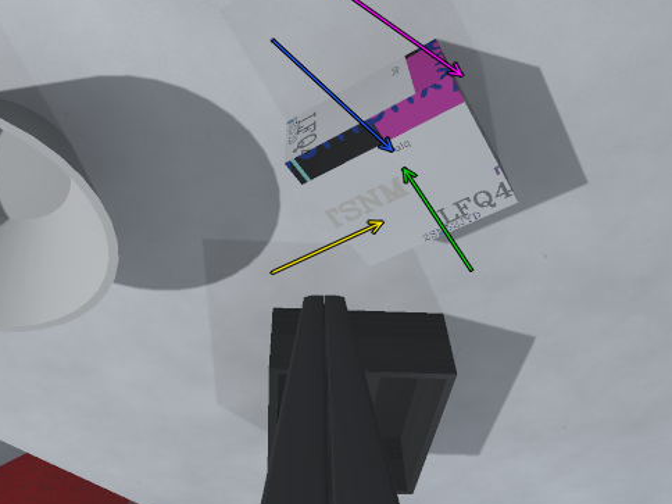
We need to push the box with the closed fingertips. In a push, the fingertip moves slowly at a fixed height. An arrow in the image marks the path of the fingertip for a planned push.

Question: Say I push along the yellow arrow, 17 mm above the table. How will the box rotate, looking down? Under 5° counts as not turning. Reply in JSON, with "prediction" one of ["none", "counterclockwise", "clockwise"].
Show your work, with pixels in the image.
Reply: The push goes from (272, 272) to (381, 222).
In the image, it goes mostly right.
The center of mass is at (399, 161). Projected to the push's height, it's at (401, 166).
The push's line passes below the center of mass.
Pushing right, below the center of mass, turns it counterclockwise.
Answer: {"prediction": "counterclockwise"}
